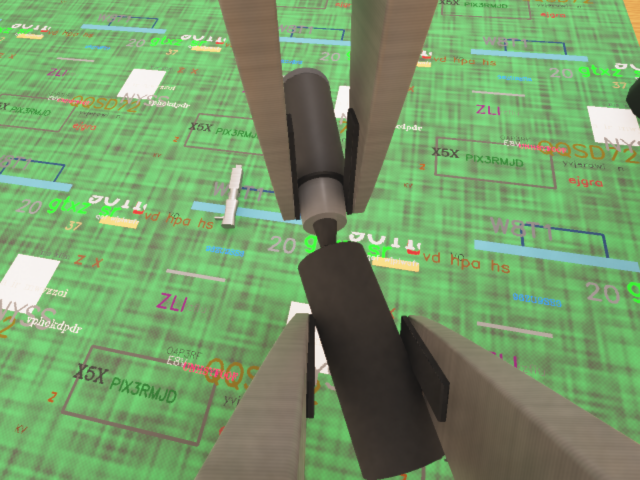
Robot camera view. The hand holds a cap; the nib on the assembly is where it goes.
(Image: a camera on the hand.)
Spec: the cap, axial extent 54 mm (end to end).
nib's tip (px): (328, 247)
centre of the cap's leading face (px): (330, 258)
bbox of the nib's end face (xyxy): [321, 244, 336, 251]
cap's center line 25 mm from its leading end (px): (360, 341)
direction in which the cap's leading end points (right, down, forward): [-0.29, -0.86, 0.42]
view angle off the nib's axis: 65°
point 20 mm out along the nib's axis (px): (338, 313)
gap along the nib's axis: 3.5 mm
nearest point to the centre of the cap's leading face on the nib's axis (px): (330, 258)
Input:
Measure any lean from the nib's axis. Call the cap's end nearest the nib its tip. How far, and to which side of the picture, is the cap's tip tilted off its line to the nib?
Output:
10° to the left
